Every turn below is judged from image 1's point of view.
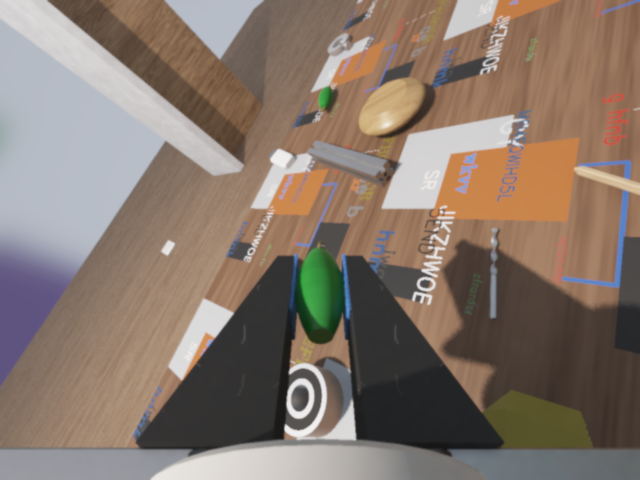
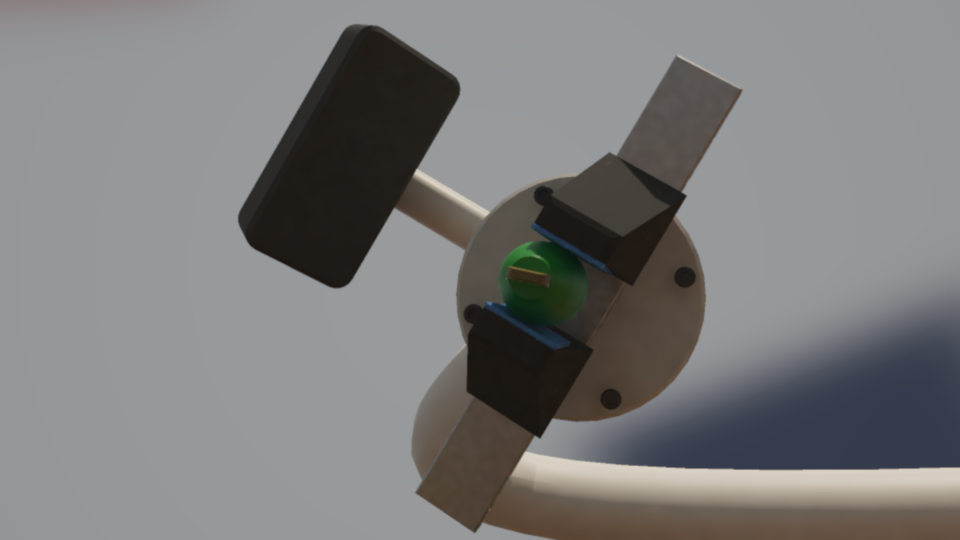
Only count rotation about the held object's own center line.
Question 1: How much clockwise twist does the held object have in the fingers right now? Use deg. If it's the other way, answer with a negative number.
18
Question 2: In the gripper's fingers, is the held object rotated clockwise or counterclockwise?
Clockwise
